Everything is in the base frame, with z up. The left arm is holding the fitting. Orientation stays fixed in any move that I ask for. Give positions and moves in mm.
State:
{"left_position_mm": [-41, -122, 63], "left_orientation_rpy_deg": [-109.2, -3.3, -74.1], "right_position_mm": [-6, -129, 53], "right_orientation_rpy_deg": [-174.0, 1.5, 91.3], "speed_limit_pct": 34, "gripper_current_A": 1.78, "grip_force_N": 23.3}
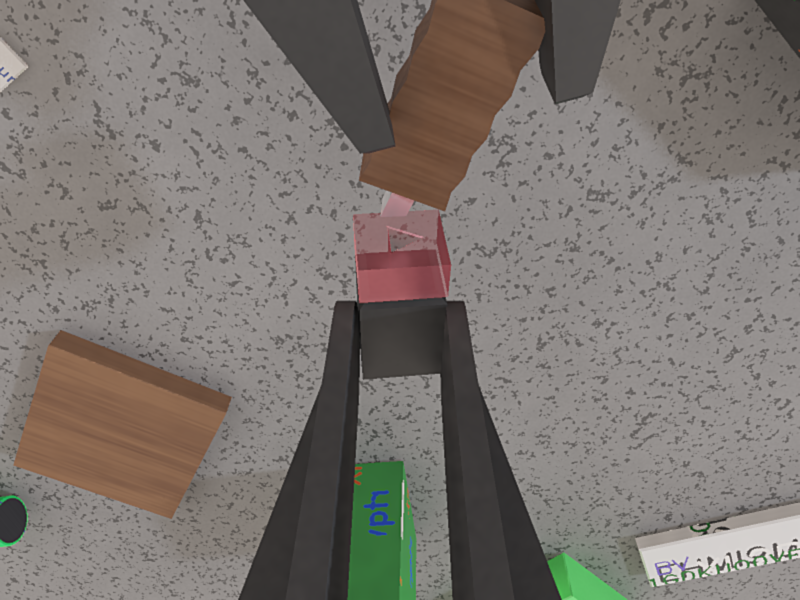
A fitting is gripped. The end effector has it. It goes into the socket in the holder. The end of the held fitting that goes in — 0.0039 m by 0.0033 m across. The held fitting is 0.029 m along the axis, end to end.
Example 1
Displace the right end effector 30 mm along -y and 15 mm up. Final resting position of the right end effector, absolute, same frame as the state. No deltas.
[-6, -159, 68]
